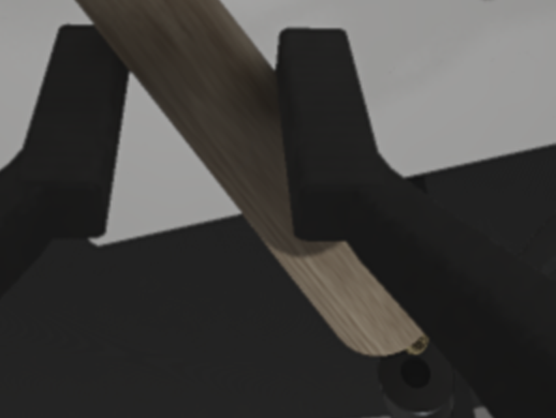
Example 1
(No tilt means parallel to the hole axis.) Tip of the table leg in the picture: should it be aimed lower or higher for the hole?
higher
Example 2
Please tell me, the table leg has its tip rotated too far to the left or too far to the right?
Too far to the right.
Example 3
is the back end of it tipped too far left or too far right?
left
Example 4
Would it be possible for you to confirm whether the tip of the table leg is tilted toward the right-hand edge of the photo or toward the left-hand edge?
It is tilted toward the right-hand edge.
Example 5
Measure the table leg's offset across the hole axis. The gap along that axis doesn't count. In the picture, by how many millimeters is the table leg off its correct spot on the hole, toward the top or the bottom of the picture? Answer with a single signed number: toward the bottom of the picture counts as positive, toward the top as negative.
-1 mm
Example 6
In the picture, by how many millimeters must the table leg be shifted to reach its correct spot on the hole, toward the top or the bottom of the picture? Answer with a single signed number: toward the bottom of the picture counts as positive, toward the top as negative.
+1 mm
